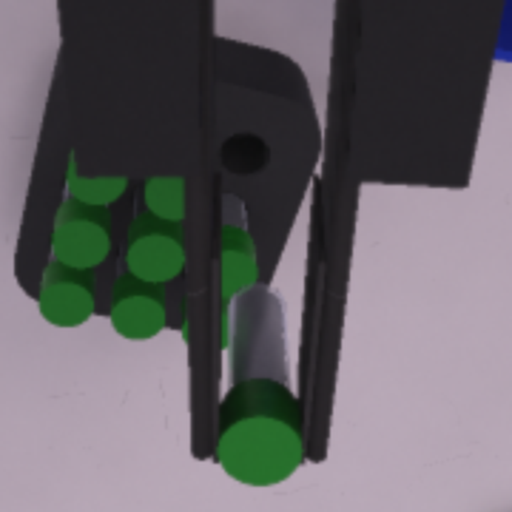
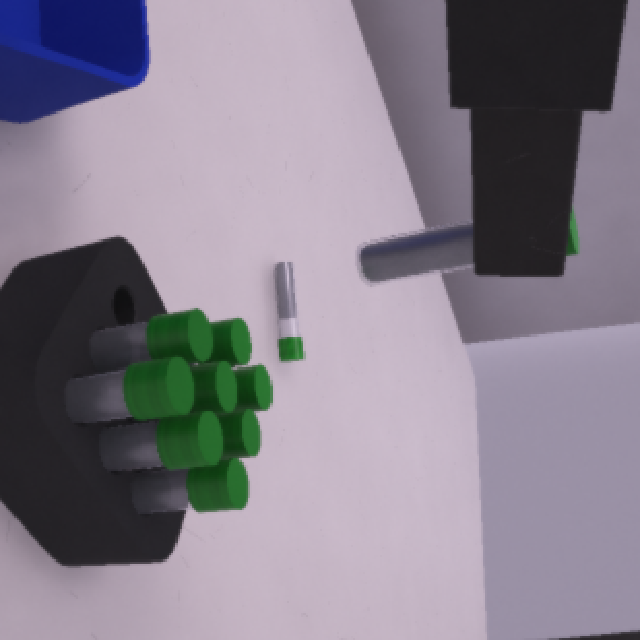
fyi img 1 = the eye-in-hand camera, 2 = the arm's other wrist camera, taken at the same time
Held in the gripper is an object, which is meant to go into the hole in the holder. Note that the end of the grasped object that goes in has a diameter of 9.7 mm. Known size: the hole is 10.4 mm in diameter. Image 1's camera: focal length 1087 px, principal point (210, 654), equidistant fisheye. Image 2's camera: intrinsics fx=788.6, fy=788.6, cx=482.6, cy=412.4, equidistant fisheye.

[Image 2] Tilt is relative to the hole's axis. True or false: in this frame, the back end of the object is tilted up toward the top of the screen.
True
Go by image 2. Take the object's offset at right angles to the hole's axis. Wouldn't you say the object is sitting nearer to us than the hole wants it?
Yes
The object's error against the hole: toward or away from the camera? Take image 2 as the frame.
Toward
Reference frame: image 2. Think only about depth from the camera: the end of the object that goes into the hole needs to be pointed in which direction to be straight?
Toward the camera
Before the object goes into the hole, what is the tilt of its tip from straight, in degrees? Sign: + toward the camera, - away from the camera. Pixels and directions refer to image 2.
-8°
